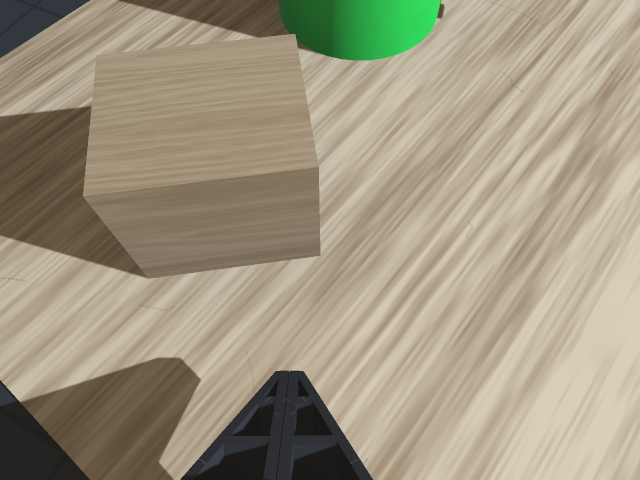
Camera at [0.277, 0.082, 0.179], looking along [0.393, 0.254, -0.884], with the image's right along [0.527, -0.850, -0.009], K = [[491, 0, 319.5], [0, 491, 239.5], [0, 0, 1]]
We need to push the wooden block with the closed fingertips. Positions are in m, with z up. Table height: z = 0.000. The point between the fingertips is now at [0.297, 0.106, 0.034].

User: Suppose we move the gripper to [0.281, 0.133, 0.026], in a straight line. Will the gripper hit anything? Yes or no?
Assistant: No
